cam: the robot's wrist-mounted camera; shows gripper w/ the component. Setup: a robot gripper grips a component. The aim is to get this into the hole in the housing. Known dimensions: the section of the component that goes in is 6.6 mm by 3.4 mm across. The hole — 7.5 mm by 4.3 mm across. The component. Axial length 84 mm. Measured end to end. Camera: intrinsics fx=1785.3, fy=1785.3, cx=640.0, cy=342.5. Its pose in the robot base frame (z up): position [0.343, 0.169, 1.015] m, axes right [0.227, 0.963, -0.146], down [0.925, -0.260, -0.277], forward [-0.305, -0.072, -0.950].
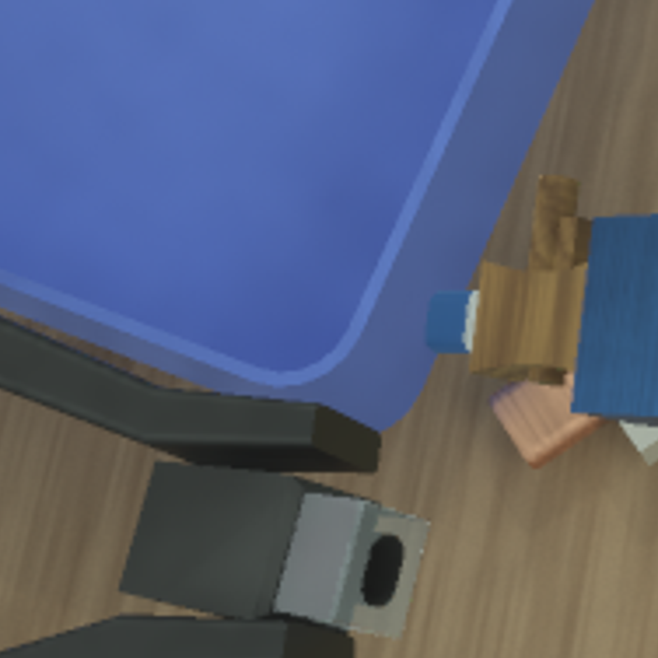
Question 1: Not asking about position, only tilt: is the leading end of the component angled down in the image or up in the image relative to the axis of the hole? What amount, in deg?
0°
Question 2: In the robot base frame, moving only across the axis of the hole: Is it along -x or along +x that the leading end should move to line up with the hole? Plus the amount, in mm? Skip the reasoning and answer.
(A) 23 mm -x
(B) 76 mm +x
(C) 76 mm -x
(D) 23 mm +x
D
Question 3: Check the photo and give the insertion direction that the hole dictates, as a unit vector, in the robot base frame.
[-0.38, -0.72, -0.58]
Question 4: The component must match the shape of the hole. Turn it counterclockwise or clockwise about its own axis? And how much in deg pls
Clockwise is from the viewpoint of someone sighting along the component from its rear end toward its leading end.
Clockwise, 9°
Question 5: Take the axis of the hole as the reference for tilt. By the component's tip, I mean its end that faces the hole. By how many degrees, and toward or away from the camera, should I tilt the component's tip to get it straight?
4 degrees, away from the camera.
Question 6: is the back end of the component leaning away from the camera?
yes
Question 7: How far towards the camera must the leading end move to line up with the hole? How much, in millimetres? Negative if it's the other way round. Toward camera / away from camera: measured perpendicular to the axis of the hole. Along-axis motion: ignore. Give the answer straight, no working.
4
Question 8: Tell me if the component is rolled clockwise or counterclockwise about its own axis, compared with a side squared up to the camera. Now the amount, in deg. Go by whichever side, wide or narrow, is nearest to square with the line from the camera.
Clockwise, 9°
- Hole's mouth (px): [383, 570]
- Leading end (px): [438, 321]
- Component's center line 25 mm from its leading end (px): [618, 323]
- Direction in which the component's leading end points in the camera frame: [-0.75, -0.01, 0.66]
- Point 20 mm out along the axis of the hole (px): [511, 591]
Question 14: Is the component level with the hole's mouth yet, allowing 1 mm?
Yes
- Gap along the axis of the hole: 0 mm
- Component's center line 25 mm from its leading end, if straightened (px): [604, 321]
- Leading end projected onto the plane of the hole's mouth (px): [436, 321]
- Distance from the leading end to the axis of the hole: 26 mm
